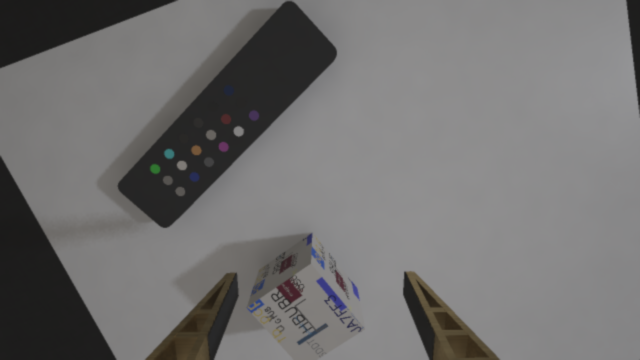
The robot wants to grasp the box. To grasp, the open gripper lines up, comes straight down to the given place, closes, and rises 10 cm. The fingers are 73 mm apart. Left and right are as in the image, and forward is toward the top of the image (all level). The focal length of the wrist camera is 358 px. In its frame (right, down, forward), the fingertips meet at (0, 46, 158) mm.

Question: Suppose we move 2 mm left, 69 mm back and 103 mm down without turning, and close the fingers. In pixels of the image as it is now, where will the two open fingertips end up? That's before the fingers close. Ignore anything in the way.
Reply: (269, 293) and (364, 292)

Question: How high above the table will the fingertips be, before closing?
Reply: 31 mm

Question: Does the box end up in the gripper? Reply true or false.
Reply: false

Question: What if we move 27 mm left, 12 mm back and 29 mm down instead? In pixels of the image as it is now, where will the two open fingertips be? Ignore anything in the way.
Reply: (200, 275) and (339, 274)

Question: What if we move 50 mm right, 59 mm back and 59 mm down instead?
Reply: (341, 317) and (454, 317)
